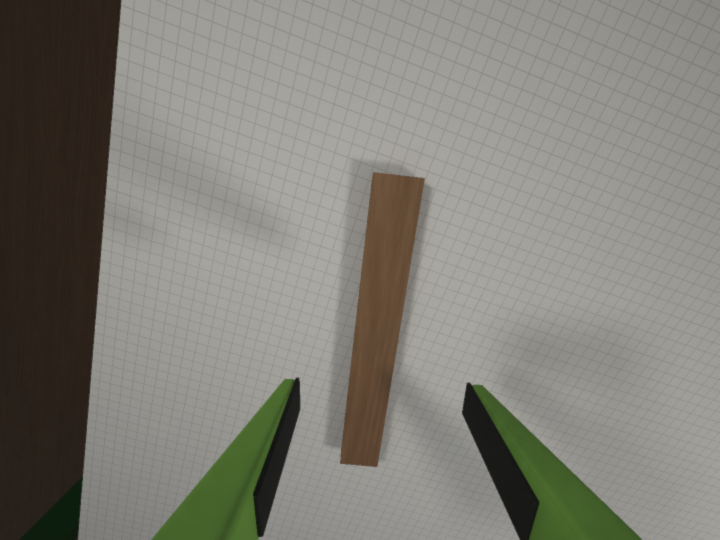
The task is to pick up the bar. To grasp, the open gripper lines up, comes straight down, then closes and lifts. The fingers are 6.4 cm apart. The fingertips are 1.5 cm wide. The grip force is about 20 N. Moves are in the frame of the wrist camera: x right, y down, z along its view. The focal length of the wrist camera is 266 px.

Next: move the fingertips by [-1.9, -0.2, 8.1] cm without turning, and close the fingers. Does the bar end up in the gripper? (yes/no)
no

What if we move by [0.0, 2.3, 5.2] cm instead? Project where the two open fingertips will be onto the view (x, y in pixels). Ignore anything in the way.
[320, 391] and [429, 394]

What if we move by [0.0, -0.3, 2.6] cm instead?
[312, 361] and [443, 365]

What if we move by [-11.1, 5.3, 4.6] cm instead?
[121, 449] and [234, 452]
